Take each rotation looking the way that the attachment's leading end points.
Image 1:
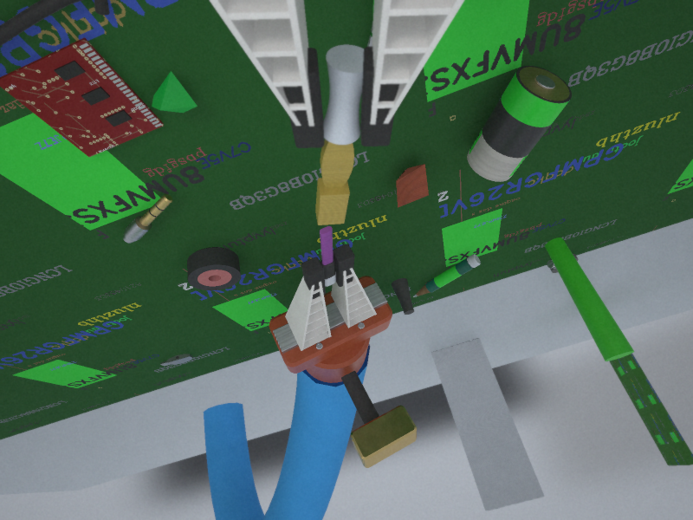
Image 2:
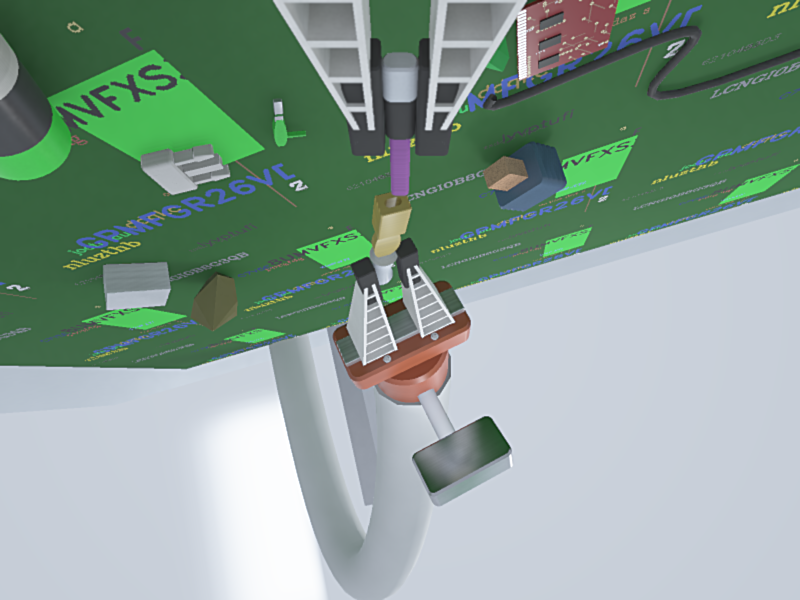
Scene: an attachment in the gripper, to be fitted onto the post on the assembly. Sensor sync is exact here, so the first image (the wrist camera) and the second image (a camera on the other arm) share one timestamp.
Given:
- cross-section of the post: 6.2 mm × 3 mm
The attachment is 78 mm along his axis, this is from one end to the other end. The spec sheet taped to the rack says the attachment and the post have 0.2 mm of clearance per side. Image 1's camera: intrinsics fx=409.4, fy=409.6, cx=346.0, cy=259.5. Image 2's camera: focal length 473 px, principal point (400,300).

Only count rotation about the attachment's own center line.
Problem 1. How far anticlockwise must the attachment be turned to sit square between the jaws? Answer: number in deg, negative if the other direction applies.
-7.6
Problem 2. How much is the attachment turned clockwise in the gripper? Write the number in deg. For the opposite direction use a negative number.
-7.6
